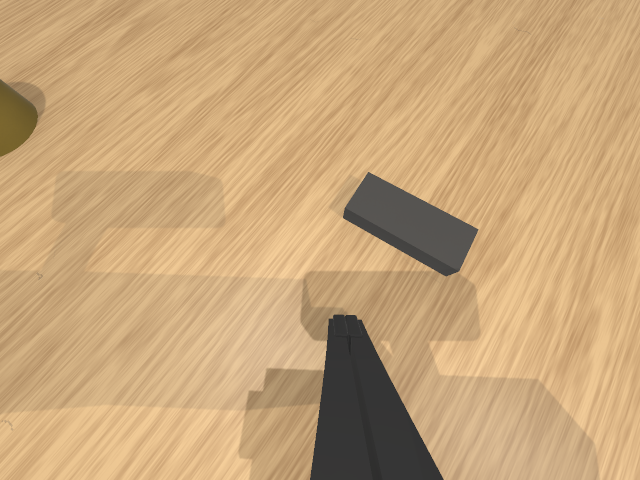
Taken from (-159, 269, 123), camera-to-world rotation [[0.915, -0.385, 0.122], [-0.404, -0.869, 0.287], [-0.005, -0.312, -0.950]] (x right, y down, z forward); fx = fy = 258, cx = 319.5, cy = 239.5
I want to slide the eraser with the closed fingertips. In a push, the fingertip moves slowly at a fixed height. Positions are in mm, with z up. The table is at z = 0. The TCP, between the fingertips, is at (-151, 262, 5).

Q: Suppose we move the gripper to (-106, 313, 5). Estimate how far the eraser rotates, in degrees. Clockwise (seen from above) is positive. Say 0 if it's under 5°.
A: 41

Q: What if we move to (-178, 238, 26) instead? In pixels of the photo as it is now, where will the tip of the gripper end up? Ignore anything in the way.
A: (306, 445)

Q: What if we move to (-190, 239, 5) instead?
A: (278, 432)

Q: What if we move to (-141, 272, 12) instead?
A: (357, 301)

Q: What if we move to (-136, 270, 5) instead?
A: (367, 302)

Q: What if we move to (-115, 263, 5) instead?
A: (415, 295)
